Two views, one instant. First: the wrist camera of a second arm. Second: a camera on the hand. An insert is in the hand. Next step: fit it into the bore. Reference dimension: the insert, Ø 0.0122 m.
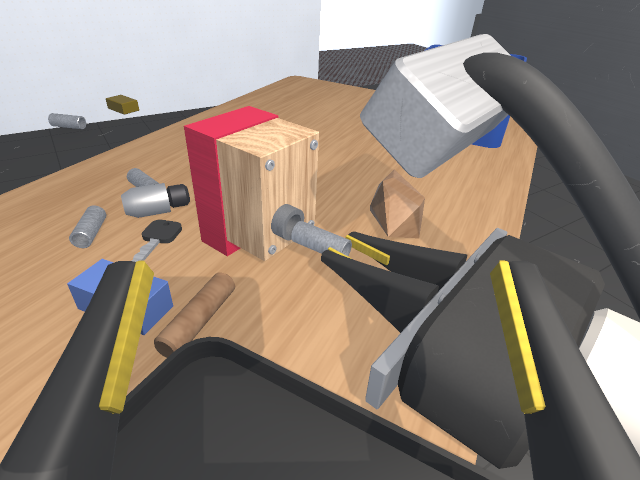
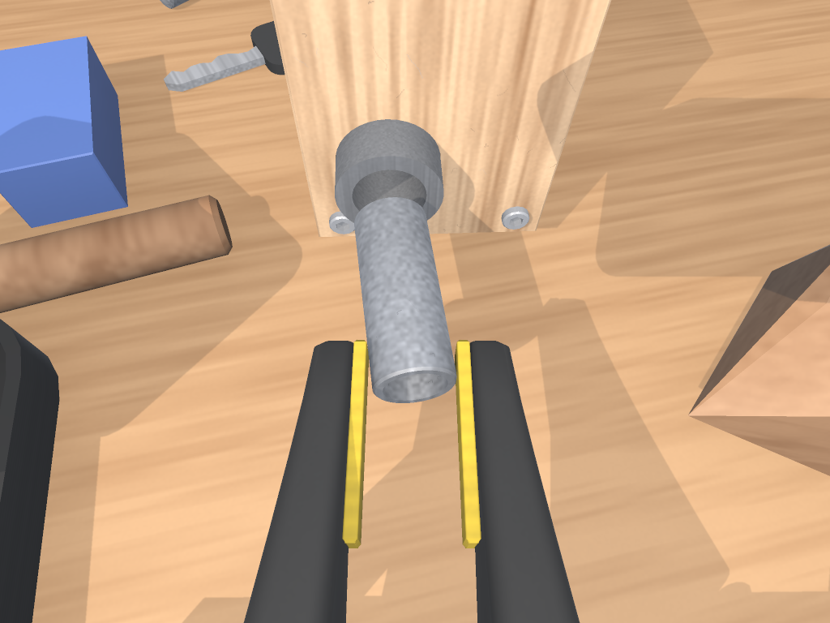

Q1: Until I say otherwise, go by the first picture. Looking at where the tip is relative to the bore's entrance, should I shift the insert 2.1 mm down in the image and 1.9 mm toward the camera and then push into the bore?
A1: Not yet. That move goes the wrong way. Swing the insert's tail end 3 degrees down in the image and 4 degrees toward the camera, pivoting on its tip. Shift the insert 2.1 mm up in the image and 1.9 mm toward the camera. Then guide it straight in.

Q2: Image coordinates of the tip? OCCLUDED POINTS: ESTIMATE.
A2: (297, 231)

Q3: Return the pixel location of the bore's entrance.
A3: (293, 224)

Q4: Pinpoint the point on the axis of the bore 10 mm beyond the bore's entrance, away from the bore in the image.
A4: (308, 231)

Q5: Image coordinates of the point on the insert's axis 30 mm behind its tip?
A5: (345, 251)

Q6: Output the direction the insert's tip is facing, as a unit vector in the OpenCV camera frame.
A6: [-0.84, -0.35, 0.40]

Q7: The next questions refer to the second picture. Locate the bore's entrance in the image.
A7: (389, 197)

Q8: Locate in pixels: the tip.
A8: (390, 222)

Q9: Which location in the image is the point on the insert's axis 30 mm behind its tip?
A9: (415, 386)

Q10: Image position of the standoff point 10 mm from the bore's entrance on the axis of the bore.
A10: (391, 244)

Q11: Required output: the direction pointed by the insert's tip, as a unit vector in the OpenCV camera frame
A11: [-0.14, -0.86, 0.49]

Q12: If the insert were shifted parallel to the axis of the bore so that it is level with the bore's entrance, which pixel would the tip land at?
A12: (389, 208)

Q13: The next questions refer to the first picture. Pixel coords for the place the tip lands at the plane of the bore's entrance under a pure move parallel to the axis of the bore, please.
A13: (293, 229)
